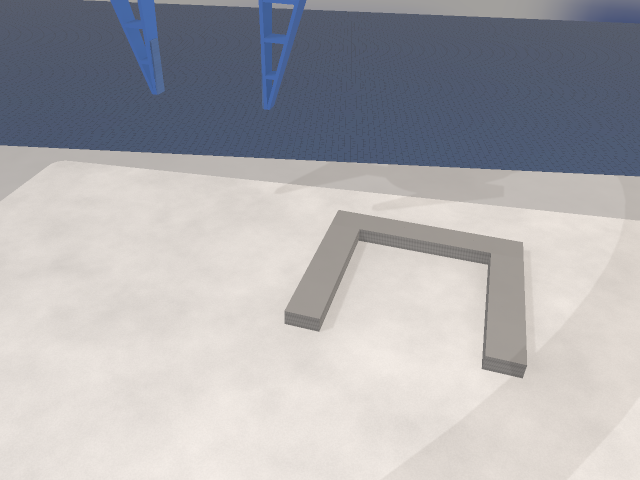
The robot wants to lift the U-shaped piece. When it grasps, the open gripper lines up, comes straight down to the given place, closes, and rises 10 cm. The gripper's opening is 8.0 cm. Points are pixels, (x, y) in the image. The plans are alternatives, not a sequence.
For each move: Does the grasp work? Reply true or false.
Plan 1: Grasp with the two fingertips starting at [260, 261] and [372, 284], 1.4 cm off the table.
false
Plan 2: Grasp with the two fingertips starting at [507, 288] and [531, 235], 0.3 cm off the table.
false
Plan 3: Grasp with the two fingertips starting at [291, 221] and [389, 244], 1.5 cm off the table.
false
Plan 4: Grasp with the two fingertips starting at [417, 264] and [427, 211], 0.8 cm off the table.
true
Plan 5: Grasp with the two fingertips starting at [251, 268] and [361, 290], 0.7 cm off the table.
true
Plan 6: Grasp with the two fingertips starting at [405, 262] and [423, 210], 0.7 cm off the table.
true
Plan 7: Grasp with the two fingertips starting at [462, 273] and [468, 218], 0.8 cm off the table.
true
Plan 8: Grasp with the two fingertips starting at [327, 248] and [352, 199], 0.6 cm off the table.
false
